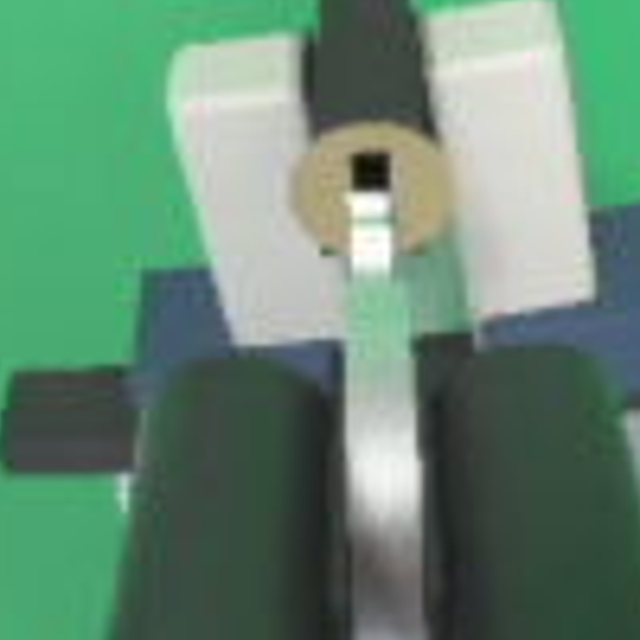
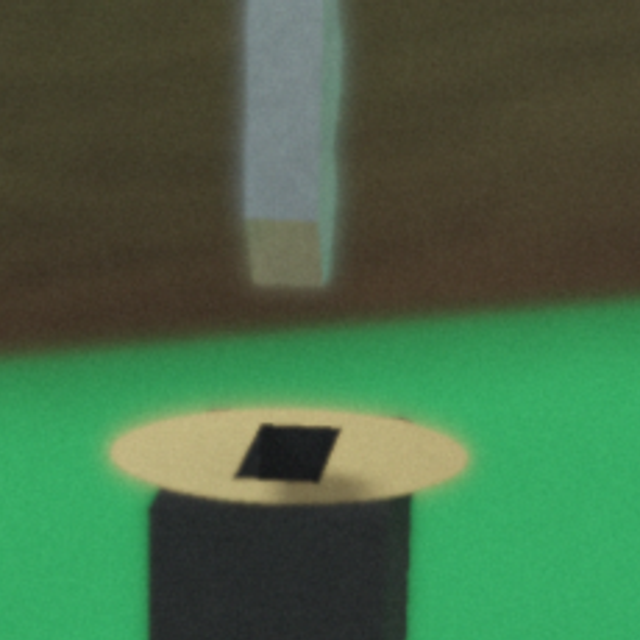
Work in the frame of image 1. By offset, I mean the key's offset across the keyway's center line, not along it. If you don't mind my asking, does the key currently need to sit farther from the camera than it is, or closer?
farther
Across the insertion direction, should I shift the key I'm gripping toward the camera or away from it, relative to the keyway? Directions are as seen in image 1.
I should shift it away from the camera.
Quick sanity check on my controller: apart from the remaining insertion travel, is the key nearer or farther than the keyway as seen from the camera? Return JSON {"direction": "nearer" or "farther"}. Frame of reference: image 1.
{"direction": "nearer"}
